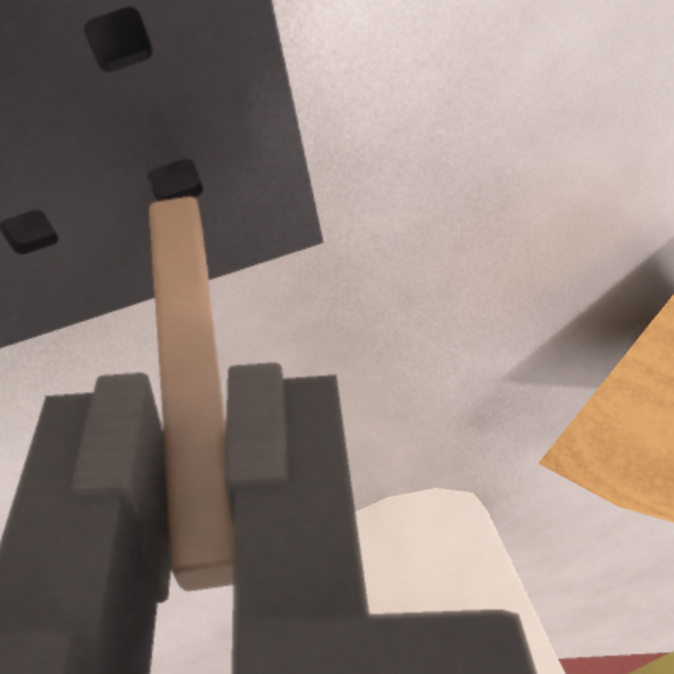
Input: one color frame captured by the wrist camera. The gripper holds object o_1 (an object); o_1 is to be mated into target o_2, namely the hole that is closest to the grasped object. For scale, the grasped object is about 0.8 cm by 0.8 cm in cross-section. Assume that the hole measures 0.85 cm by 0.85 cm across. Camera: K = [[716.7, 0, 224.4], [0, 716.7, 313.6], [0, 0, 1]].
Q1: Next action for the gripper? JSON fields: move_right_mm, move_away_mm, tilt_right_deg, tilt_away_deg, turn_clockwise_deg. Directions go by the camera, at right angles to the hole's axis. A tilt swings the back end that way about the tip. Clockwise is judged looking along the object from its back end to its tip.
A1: {"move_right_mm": 1.2, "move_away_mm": -1.2, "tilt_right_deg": 5, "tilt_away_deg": -4, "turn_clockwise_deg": -8}
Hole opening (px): (175, 183)
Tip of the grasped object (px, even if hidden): (175, 215)
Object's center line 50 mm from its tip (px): (201, 493)
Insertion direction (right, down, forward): [-0.19, -0.71, 0.67]
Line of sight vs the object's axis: 43.6 degrees
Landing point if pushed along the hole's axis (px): (170, 190)
